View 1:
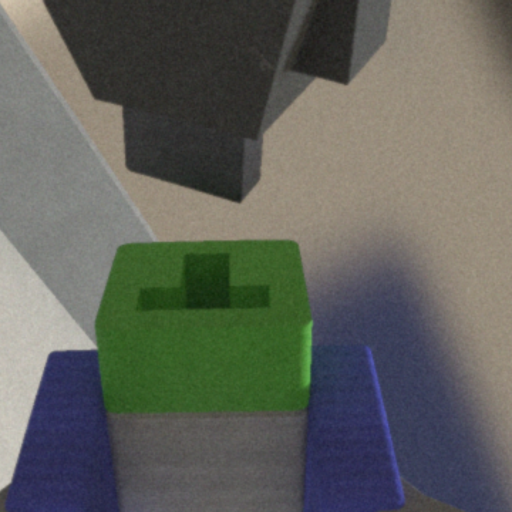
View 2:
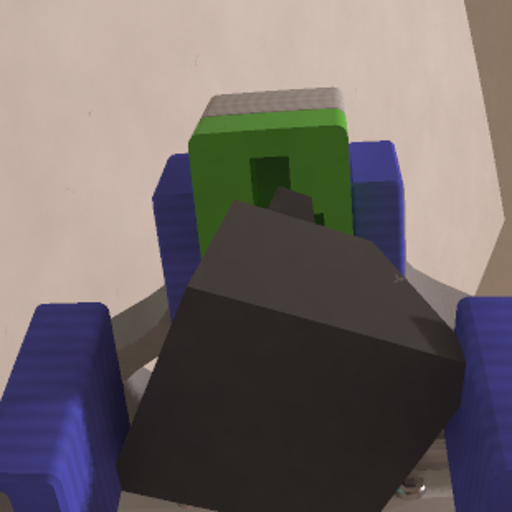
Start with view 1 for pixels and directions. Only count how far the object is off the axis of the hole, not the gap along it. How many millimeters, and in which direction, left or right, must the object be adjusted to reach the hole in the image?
1.1 mm, left

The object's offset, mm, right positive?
1.1 mm

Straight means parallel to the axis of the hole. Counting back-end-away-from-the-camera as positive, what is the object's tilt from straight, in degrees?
-16 degrees

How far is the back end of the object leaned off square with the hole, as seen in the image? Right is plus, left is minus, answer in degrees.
2°

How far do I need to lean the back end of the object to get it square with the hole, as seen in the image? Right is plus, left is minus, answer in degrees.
-2°

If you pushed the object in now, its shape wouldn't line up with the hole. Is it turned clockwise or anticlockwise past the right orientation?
It's turned clockwise past it.

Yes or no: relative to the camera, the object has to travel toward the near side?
Yes
